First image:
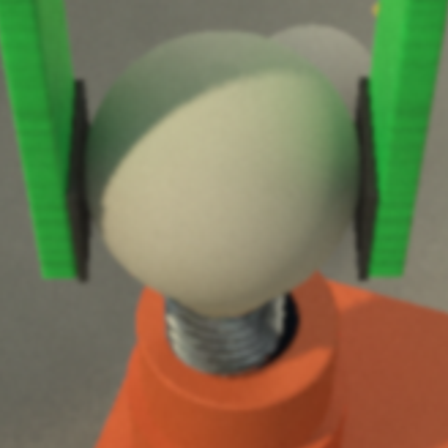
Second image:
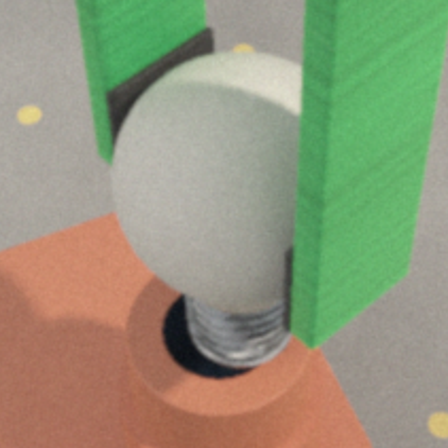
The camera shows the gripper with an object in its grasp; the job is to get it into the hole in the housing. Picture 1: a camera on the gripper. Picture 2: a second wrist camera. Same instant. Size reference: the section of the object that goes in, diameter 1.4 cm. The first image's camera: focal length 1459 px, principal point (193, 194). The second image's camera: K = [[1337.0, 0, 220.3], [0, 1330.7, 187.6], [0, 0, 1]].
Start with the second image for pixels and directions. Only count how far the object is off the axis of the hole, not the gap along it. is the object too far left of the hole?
no
